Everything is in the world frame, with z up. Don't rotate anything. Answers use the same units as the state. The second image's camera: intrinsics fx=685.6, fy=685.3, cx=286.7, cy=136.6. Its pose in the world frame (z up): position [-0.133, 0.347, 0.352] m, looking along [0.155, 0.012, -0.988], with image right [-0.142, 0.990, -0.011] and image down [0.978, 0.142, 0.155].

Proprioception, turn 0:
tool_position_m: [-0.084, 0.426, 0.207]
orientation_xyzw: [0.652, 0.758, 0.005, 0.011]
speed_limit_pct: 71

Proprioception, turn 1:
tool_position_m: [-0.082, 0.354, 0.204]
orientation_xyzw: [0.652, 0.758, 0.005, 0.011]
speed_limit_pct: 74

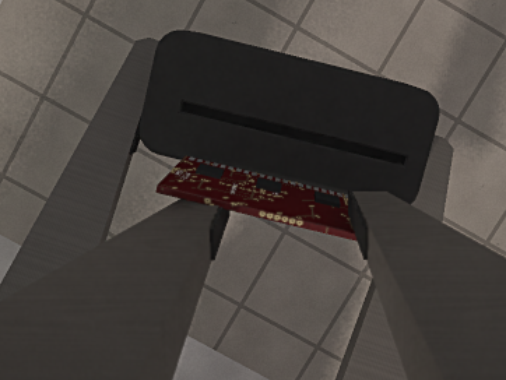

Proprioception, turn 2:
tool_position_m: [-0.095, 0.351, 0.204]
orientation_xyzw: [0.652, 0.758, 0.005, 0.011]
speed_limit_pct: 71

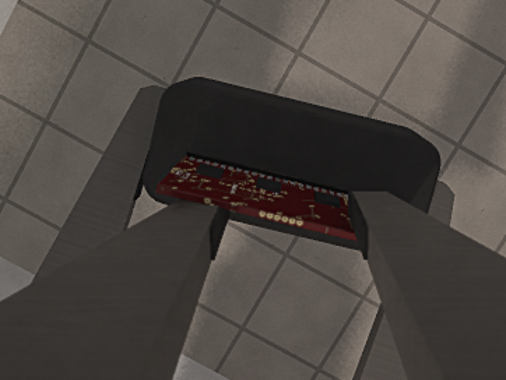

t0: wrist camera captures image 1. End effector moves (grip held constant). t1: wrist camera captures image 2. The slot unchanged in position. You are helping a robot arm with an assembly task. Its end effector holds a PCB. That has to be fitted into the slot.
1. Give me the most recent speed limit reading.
71%
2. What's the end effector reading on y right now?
0.351
